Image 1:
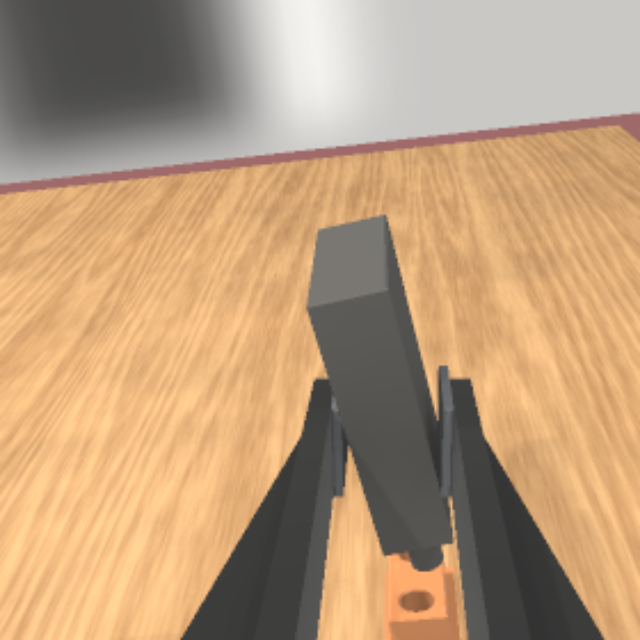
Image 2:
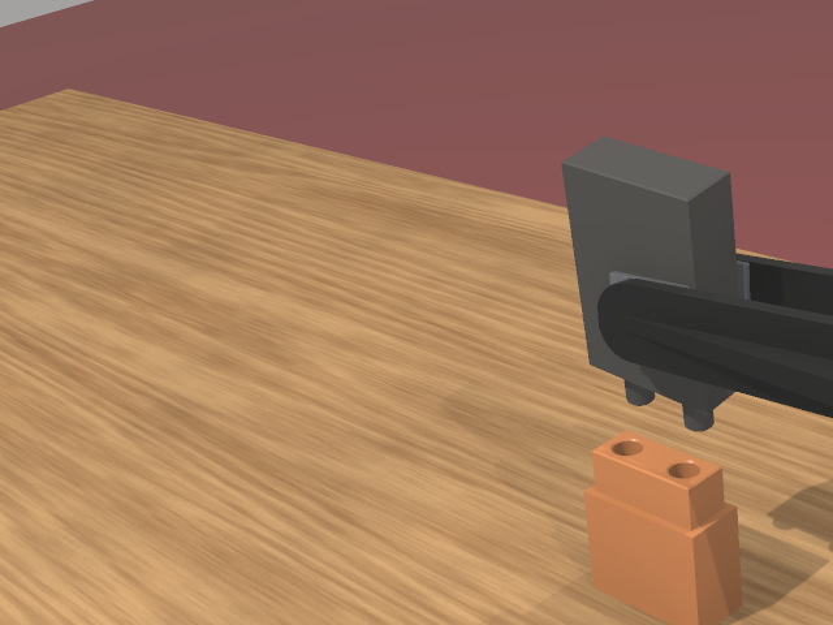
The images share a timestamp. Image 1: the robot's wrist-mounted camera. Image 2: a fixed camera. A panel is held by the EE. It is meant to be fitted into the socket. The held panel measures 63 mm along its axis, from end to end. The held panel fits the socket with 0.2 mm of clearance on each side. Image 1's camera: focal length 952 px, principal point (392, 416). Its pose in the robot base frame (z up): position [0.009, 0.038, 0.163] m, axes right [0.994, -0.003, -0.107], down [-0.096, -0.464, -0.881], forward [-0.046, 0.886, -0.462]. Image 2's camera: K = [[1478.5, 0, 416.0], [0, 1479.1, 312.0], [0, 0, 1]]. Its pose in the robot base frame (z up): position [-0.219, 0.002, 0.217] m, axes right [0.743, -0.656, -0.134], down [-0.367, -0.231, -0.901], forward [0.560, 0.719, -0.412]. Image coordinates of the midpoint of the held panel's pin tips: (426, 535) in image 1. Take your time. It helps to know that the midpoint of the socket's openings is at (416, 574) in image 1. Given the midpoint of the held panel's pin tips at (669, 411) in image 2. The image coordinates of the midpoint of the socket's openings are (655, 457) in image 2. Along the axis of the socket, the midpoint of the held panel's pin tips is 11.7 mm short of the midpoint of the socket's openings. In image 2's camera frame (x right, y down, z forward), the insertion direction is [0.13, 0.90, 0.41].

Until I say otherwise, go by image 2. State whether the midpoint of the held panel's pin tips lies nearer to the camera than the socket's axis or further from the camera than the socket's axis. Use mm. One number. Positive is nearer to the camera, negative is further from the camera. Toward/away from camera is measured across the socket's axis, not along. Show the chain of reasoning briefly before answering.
Image 2: tip at (669, 411), socket at (655, 457)
Image 1: tip at (426, 535), socket at (416, 574)
Let g be the gap along the axis, d the offset away from image 2's camera, and s the offset to the right in image 2
s ≈ 4.0 mm
In image 2 it looks 10.3 mm out along the axis: 0.86 g + 0.51 d = 10.3
In image 1 it looks 3.0 mm across the axis (right is positive): 0.77 d + 0.64 s = 3.0
Solving: g = 11.6 mm, d = 0.6 mm
=> -0.6
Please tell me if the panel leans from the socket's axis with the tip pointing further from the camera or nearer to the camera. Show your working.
If it were straight, the panel would be seen about 61° from end-on
It's seen about 53° from end-on
Its rear end leans 61 - 53 = 8° nearer to the camera, so its tip points further from the camera
=> Further
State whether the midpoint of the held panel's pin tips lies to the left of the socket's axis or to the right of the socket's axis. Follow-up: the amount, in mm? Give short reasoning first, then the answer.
Tip at (669, 411), socket at (655, 457)
Gap along the axis ≈ 11.7 mm
Pushed straight in, it lands at (672, 455)
Its miss has a component of 17.4 px to the right
Scale that way ≈ 4.39 px/mm
Offset = 17.4 / 4.39 = 4.0 mm
=> Right, 4.0 mm
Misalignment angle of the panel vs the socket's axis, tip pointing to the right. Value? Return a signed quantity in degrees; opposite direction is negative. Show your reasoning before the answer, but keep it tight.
Tip at (669, 411)
50 mm back along its center line: (649, 221)
If it were straight, that would be at (654, 206)
The difference has a component of 6.7 px to the left
At about 4.79 px/mm, that's 6.7 / 4.79 = 1.4 mm
Its rear end leans asin(1.4 / 50) = 2° that way, so its tip points to the right
=> 2
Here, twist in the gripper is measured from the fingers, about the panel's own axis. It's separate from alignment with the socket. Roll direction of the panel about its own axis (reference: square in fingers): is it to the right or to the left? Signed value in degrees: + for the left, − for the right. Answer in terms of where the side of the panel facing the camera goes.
-1
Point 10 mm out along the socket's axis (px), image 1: (411, 536)
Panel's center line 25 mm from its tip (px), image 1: (399, 436)
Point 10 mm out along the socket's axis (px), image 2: (652, 420)
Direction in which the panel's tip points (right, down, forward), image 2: [0.18, 0.83, 0.53]
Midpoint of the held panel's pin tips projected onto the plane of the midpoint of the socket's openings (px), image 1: (431, 580)
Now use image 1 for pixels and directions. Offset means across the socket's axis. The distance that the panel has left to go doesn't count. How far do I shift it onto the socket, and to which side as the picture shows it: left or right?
3.0 mm to the left
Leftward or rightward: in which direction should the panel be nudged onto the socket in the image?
Leftward
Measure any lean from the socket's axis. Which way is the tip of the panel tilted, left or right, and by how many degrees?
Right, 7 degrees
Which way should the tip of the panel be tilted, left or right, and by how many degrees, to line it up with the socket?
Left, 7 degrees
